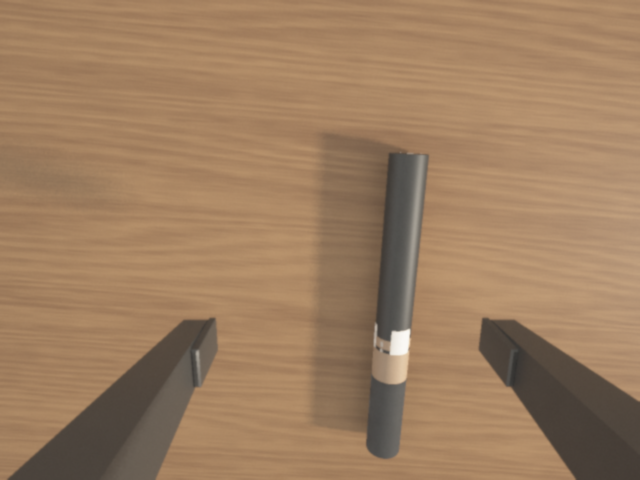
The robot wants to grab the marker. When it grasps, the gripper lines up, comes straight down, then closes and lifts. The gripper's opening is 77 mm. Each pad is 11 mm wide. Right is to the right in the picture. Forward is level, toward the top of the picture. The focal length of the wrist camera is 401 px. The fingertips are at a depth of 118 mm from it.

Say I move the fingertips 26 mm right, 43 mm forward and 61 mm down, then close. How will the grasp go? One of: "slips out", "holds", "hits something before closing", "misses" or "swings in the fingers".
holds

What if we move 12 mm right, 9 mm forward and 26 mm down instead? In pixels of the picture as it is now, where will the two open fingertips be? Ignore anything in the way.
(266, 273) and (486, 274)
